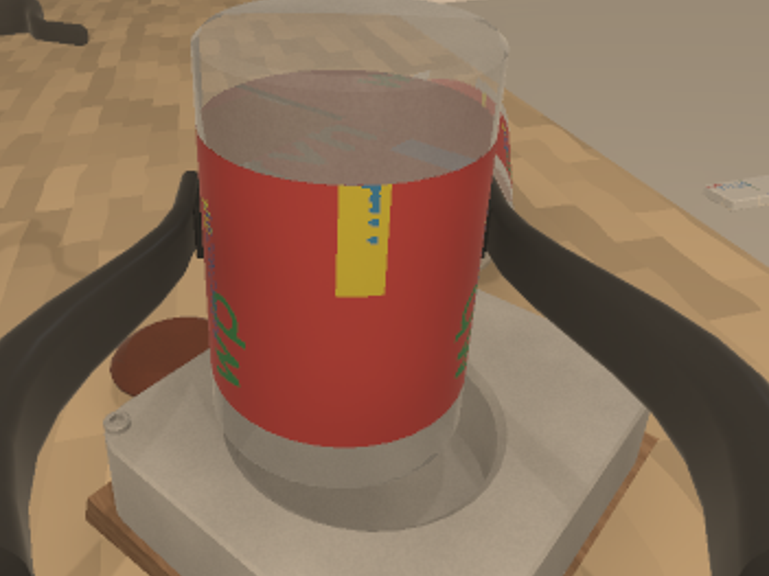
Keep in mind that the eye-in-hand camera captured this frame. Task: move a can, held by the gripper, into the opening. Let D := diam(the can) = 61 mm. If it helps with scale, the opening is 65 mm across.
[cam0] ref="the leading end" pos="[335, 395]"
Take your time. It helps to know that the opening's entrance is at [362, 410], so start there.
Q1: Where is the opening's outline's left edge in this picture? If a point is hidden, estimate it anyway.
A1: [231, 401]
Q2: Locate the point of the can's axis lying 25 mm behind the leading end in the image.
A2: [338, 315]
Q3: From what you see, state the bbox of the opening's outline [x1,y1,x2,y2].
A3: [230, 328, 497, 522]
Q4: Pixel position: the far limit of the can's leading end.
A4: [340, 325]
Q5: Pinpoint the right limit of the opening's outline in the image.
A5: [497, 419]
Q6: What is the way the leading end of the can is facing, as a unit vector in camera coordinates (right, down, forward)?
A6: [0.00, 0.89, 0.46]
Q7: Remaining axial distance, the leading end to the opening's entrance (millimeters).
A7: 0.1 mm
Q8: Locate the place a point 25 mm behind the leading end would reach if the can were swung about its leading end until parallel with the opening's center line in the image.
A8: [338, 315]
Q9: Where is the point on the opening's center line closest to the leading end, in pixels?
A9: [362, 410]
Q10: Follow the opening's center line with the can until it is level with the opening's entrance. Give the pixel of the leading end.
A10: [335, 396]
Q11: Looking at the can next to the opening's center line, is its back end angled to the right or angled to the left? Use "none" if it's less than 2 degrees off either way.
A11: none
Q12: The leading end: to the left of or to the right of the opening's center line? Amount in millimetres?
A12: 6.7 mm left
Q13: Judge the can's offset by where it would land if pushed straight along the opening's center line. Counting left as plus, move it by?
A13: -6.7 mm
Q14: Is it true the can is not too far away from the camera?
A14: No
